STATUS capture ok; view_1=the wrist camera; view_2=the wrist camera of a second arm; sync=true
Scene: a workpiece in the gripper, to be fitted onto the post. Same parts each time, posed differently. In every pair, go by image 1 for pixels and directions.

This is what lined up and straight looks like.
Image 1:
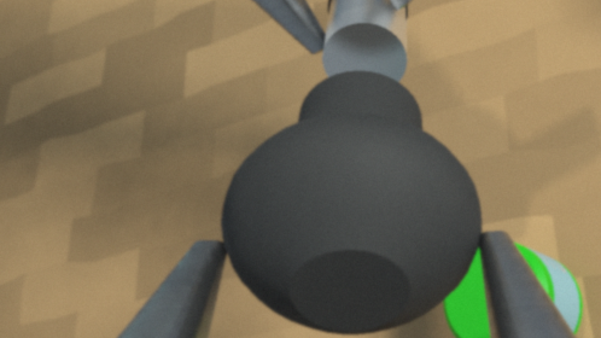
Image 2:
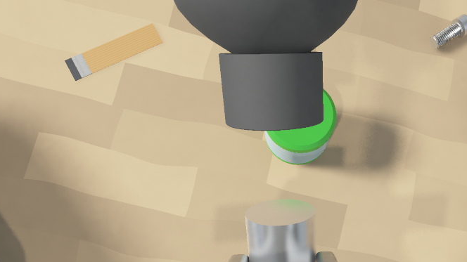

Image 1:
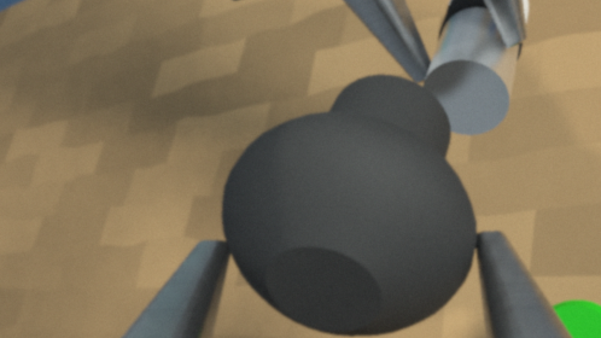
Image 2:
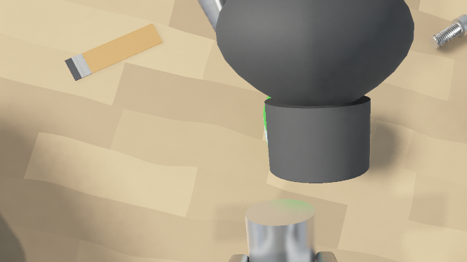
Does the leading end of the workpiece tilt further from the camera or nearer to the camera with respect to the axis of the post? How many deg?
further, 1.2 deg
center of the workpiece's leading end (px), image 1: (391, 127)
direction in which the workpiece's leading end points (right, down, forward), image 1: [0.14, -0.56, 0.82]
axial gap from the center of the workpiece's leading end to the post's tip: 17.5 mm

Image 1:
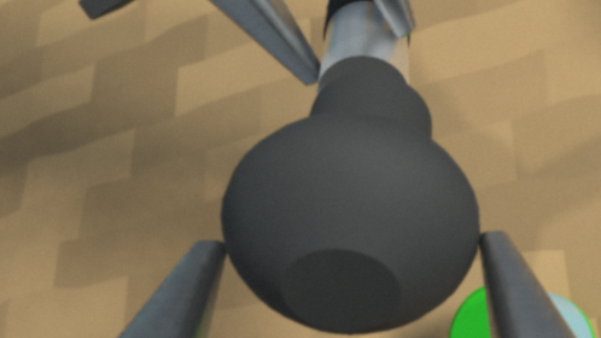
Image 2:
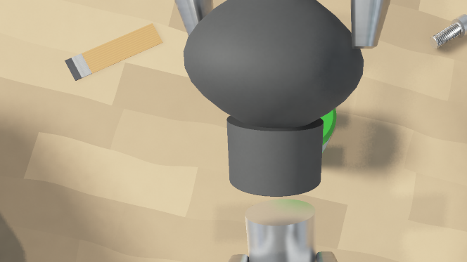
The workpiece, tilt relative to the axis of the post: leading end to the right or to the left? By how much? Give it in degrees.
right, 4.5 deg
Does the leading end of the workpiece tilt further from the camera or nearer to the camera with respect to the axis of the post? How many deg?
further, 0.2 deg
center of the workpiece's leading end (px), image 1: (371, 124)
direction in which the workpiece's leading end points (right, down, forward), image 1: [0.00, -0.58, 0.82]
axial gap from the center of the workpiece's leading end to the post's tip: 10.4 mm

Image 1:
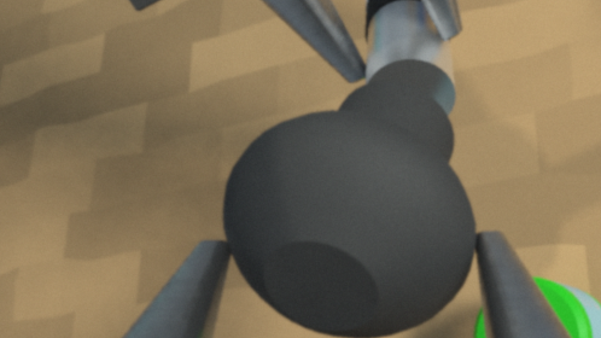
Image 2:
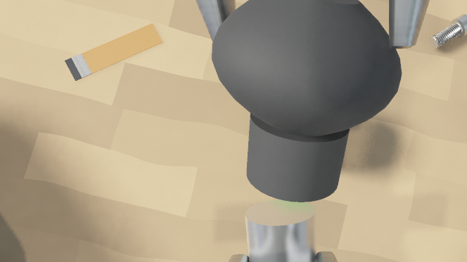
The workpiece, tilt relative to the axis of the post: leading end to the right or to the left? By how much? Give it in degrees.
right, 14.4 deg
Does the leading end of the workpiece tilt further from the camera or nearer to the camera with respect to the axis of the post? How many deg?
further, 6.8 deg
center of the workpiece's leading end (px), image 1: (395, 134)
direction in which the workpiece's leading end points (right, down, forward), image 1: [0.17, -0.52, 0.84]
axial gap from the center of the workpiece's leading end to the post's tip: 11.8 mm

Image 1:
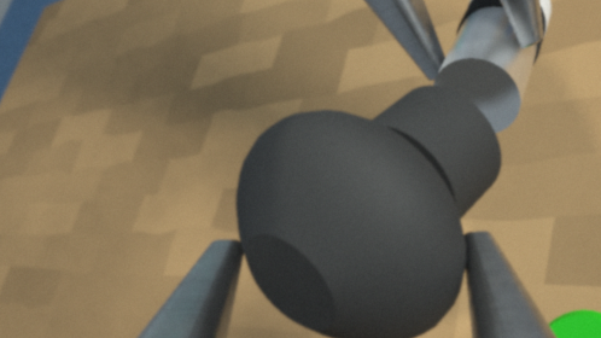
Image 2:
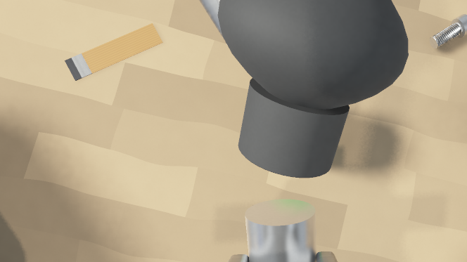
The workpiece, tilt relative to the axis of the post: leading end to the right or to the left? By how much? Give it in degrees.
right, 18.2 deg
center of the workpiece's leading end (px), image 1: (447, 141)
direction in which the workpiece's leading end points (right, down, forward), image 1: [0.52, -0.47, 0.71]
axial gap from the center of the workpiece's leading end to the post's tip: 19.6 mm
